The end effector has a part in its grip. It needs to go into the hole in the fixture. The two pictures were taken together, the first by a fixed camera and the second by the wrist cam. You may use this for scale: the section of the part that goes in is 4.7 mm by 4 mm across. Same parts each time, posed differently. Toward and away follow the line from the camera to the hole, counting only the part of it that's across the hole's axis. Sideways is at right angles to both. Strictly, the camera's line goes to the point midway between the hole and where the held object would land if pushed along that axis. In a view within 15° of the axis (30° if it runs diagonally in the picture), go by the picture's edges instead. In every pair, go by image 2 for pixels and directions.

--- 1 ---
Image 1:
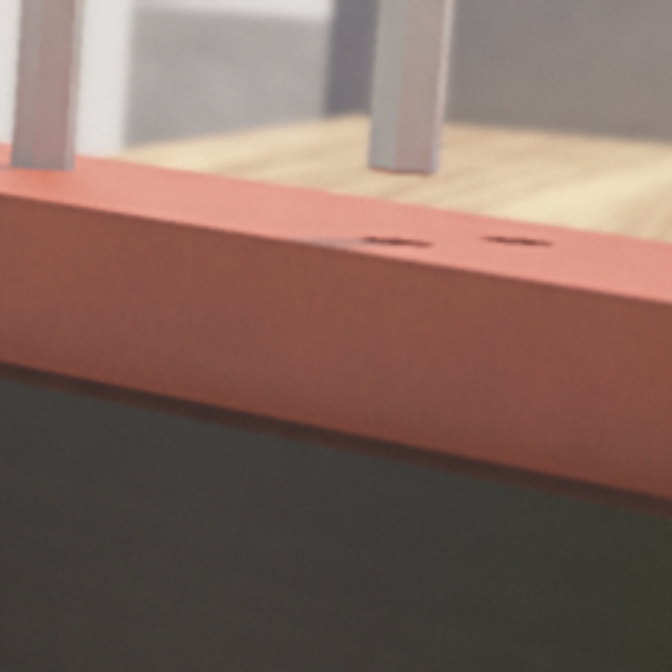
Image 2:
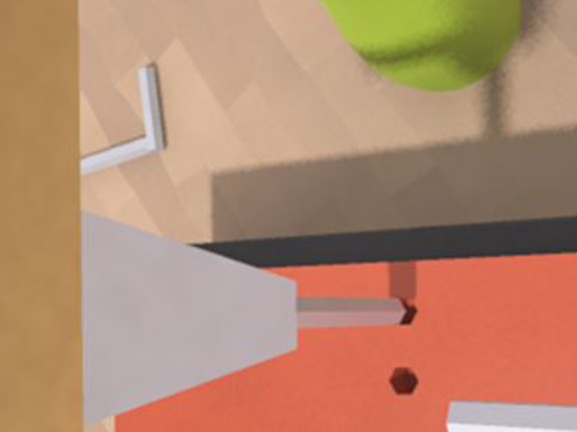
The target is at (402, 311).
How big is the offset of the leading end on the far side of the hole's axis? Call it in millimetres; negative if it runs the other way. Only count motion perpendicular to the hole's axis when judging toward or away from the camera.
0
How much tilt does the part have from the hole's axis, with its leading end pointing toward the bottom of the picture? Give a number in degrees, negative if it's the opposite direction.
0
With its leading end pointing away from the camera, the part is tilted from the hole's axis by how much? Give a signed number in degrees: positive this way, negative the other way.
0
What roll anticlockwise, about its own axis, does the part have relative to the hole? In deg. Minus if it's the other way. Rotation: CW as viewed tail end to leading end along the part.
0

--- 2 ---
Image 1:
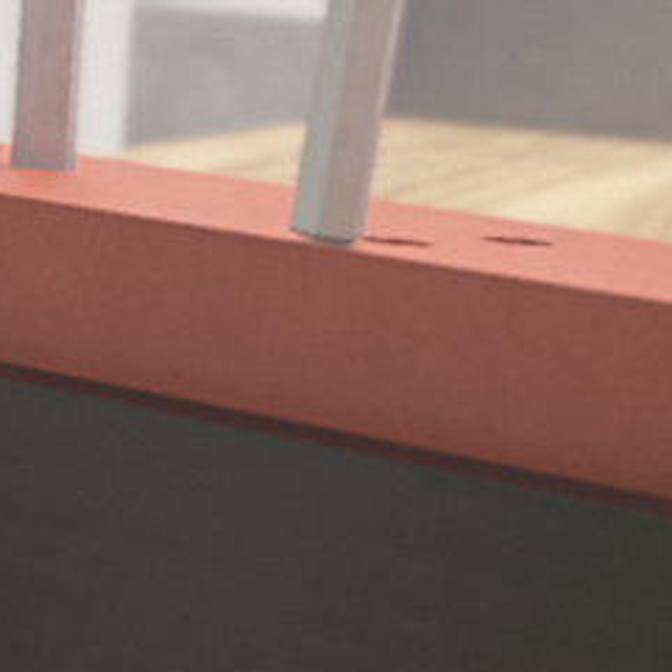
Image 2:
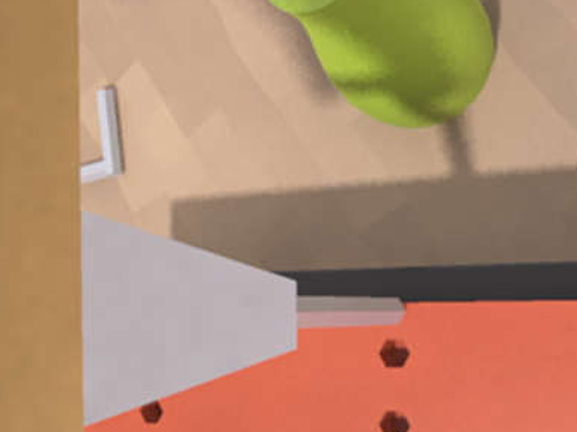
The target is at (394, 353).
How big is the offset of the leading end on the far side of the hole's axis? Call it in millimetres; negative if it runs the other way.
0
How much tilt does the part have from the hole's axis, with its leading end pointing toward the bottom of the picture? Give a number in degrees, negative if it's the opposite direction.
-1
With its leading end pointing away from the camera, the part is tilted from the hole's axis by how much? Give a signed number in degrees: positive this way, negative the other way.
-6
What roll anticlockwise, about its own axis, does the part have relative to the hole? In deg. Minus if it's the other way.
0

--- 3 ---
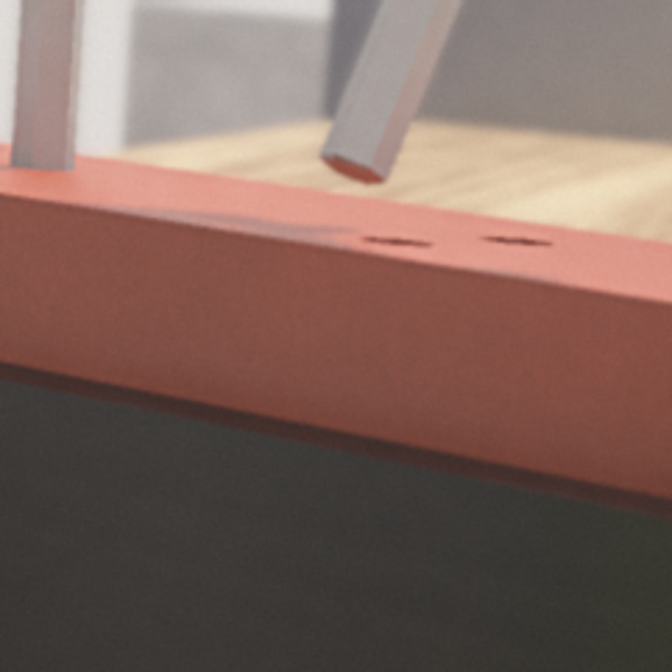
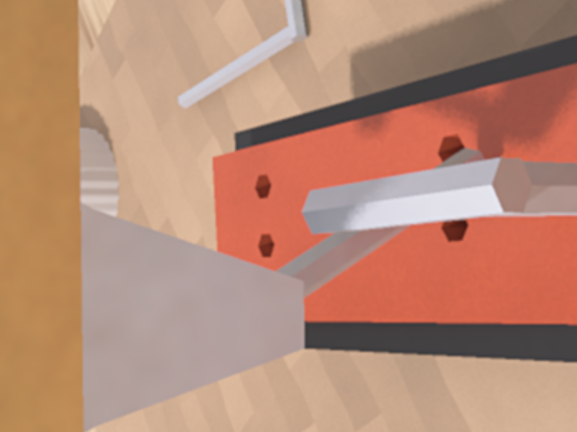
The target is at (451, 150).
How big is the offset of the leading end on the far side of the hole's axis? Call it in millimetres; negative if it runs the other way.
-7
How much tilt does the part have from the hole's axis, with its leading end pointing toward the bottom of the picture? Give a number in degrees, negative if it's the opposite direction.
-25
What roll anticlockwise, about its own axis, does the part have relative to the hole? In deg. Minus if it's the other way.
-22

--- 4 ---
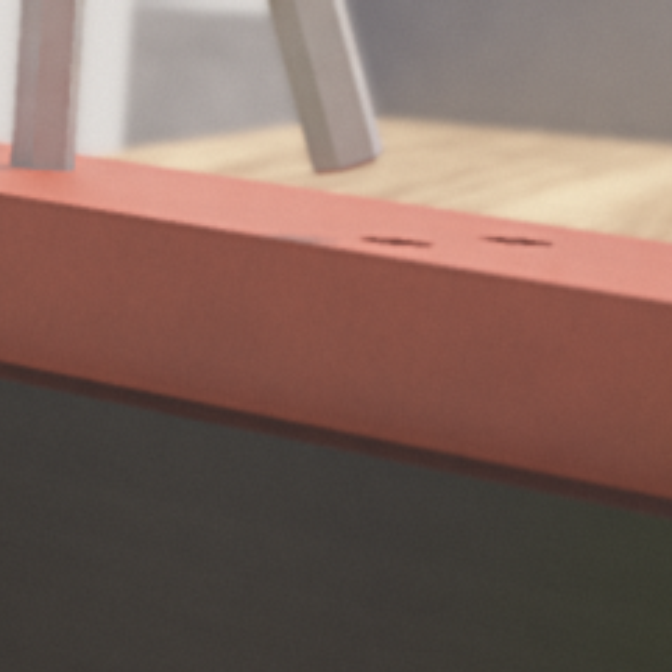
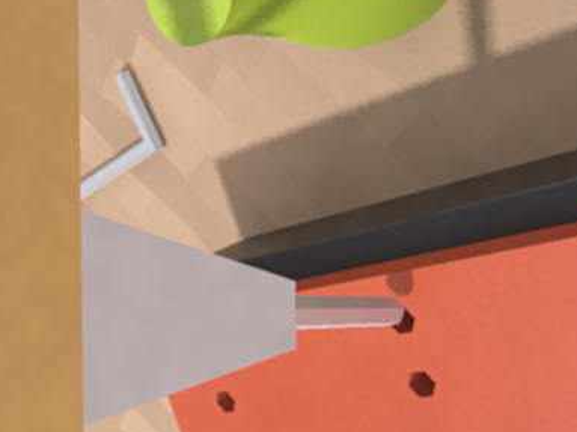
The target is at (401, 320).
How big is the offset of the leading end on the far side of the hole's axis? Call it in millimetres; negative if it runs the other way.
-3
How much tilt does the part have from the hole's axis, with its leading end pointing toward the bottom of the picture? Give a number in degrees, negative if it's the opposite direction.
+12
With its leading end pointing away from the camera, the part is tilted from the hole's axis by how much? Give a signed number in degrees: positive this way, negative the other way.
+16
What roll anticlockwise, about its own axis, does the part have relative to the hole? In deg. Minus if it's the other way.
+1
